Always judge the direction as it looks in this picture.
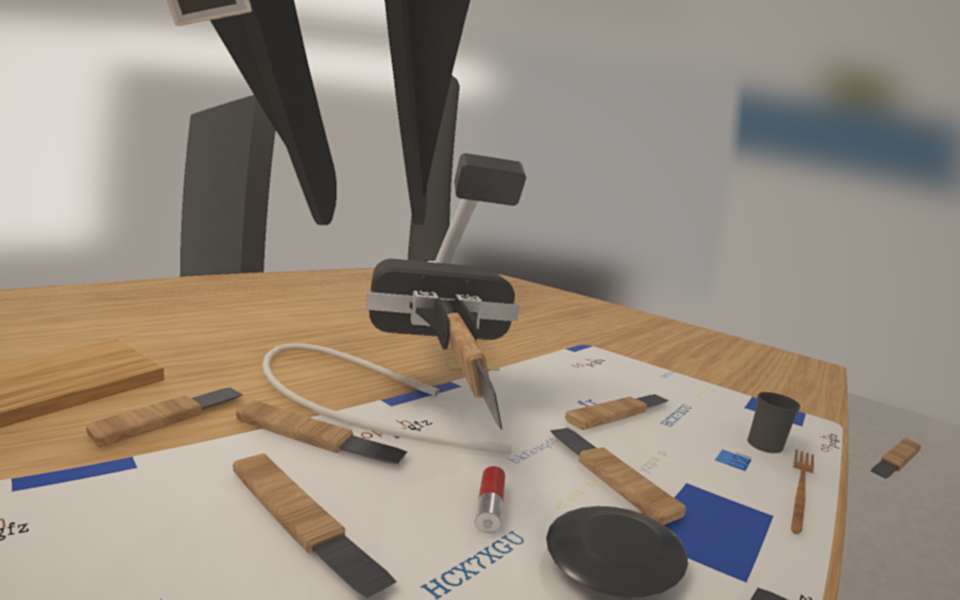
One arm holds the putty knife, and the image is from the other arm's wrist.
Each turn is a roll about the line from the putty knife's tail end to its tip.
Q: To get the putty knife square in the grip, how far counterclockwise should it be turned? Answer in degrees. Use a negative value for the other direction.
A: -18
